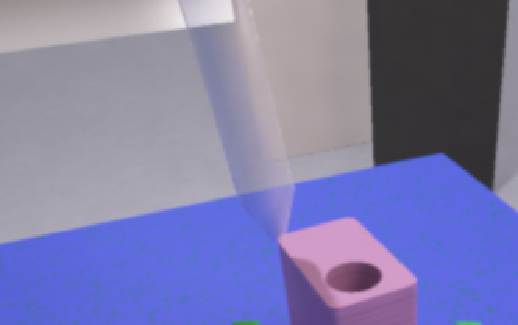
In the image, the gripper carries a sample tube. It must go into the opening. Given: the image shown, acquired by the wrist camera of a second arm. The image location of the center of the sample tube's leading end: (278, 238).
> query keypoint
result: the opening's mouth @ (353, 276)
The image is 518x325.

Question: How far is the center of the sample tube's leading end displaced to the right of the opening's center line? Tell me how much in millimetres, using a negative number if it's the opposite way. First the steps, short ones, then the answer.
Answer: Tip at (278, 238), opening at (353, 276)
Gap along the axis ≈ 8.3 mm
Pushed straight in, it lands at (281, 254)
Its miss has a component of 69.6 px to the left
Scale that way ≈ 2.26 px/mm
Offset = 69.6 / 2.26 = 30.8 mm
=> -30.8

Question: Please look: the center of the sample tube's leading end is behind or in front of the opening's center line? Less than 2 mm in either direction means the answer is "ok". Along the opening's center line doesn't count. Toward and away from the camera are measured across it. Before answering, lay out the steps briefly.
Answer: Tip at (278, 238), opening at (353, 276)
Gap along the axis ≈ 8.3 mm
Pushed straight in, it lands at (281, 254)
Its miss has a component of 29.4 px away from the viewer
Scale that way ≈ 1.18 px/mm
Offset = 29.4 / 1.18 = 24.9 mm
=> behind

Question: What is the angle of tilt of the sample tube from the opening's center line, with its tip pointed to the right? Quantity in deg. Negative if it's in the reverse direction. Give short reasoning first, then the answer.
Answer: Tip at (278, 238)
50 mm back along its center line: (249, 129)
If it were straight, that would be at (261, 127)
The difference has a component of 13.0 px to the left
At about 2.52 px/mm, that's 13.0 / 2.52 = 5.2 mm
Its back end leans asin(5.2 / 50) = 6° that way, so its tip points to the right
=> 6
